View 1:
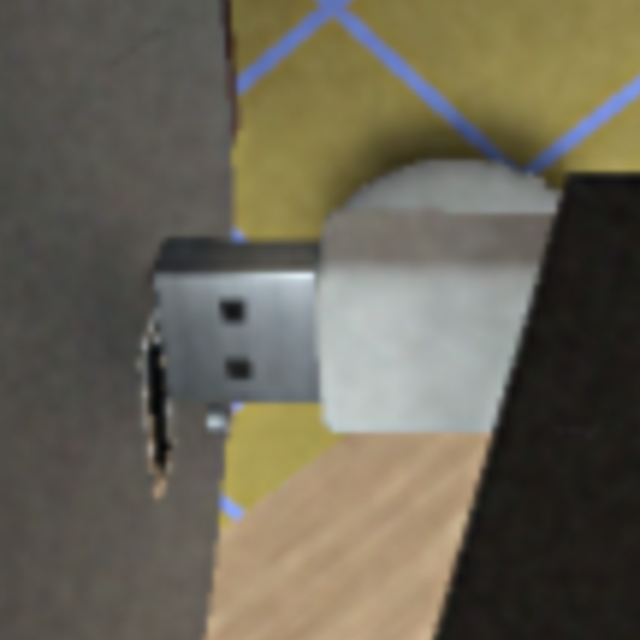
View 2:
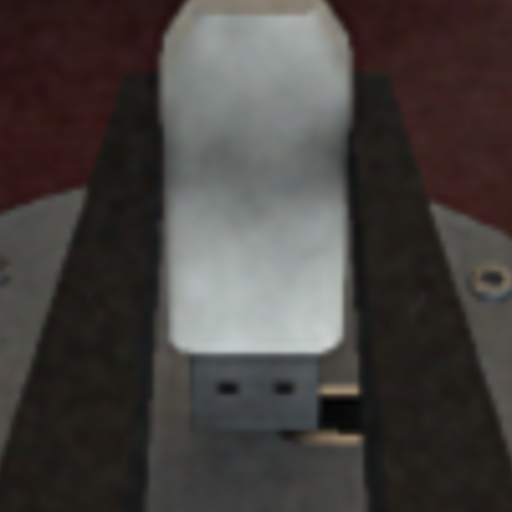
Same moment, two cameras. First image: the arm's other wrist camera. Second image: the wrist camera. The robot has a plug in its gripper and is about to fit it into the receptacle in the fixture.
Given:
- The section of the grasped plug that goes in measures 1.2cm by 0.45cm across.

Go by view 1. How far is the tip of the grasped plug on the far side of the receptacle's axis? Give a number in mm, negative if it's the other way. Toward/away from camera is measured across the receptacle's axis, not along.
-7.2

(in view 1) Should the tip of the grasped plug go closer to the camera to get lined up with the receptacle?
no

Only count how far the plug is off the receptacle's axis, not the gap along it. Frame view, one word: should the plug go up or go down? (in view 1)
down

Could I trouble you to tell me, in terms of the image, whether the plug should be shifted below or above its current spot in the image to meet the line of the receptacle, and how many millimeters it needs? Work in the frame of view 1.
Below, 6.4 mm
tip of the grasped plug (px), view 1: (164,320)
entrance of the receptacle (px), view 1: (156,405)
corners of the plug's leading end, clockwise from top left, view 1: (162,236), (177,364), (165,403), (150,272)
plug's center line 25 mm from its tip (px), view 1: (500,323)
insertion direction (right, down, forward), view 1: [-1.00, -0.01, 0.00]
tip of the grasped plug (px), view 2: (255,414)
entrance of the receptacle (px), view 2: (353,414)
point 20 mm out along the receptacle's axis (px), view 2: (359,255)
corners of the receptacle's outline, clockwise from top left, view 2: (289,393), (417,396), (419,436), (288,432)
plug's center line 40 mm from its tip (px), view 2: (256,70)
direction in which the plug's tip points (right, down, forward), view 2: [0.00, 0.88, 0.48]
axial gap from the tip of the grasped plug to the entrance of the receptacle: 1.8 mm
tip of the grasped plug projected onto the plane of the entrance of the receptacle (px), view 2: (255,427)
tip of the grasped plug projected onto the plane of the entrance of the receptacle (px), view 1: (140,319)
